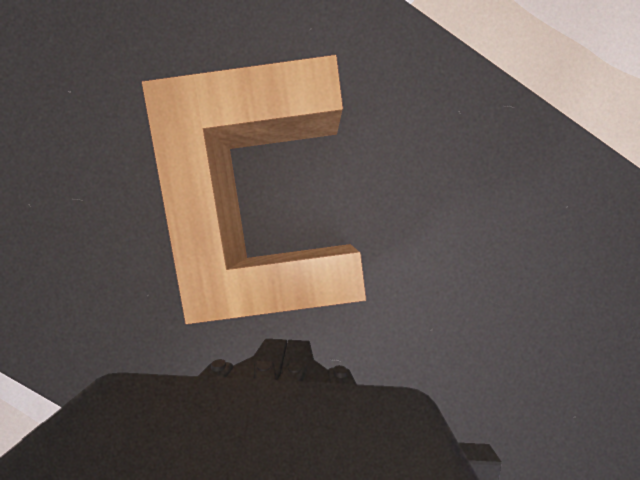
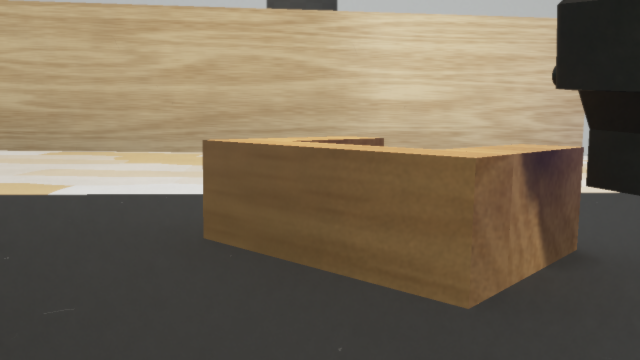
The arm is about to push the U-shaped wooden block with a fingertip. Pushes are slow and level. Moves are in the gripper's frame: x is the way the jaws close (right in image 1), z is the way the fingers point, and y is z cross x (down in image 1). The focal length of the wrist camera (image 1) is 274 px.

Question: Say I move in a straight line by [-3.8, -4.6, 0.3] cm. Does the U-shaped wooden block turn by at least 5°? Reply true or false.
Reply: true

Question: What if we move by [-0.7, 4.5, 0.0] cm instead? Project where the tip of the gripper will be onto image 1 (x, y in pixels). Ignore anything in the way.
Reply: [265, 453]
